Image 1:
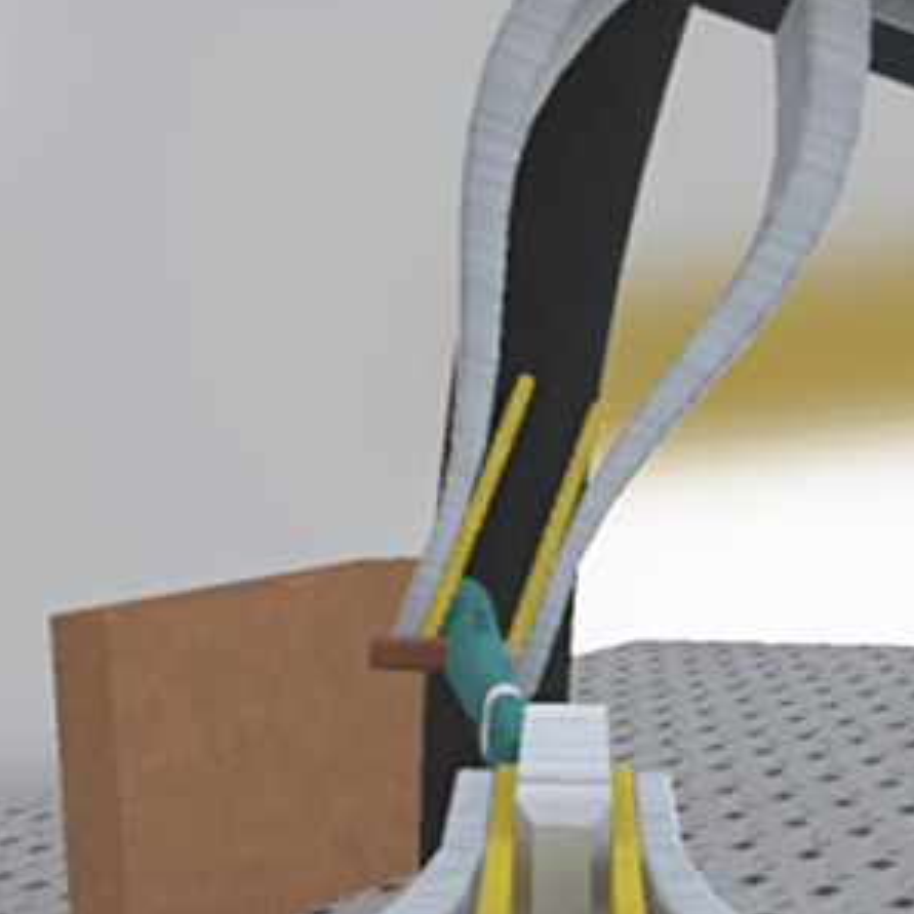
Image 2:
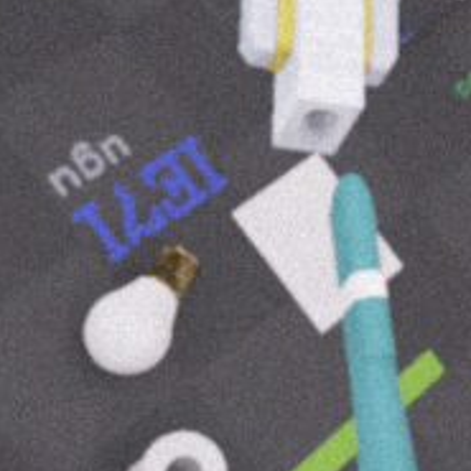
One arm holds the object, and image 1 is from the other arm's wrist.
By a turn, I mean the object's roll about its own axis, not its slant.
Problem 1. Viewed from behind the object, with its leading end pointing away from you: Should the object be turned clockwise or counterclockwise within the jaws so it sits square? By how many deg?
Counterclockwise, 17 deg
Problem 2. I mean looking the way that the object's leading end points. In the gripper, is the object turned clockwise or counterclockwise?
Clockwise
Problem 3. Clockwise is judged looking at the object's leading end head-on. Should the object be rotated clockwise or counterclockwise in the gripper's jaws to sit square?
Clockwise
